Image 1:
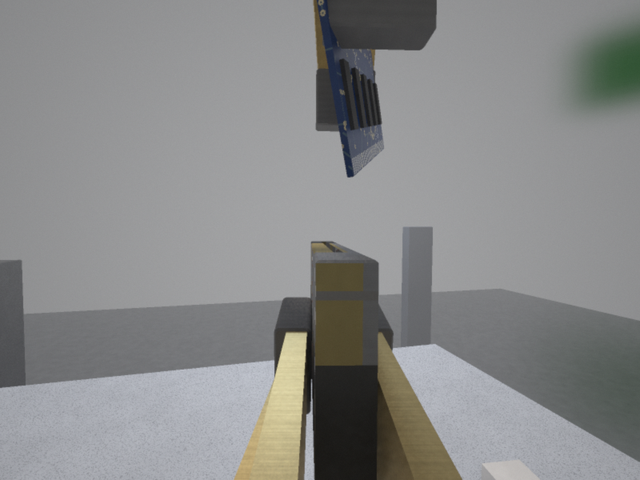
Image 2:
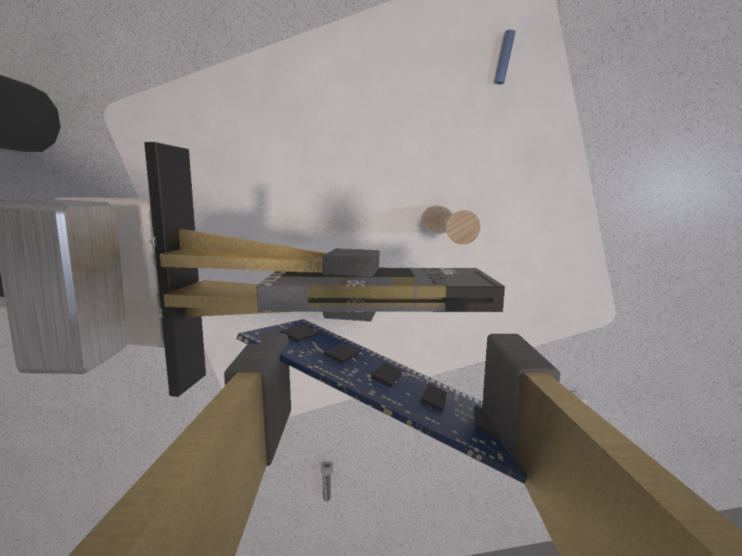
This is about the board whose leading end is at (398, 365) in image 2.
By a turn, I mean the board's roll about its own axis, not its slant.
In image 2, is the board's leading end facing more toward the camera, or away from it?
away
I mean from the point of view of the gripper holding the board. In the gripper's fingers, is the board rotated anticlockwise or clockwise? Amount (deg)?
clockwise, 21.7°
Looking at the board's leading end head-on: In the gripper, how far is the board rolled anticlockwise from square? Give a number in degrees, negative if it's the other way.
21.7
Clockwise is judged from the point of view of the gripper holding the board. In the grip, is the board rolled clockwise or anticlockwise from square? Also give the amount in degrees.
clockwise, 21.7°
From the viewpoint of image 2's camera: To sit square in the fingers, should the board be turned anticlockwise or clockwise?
anticlockwise
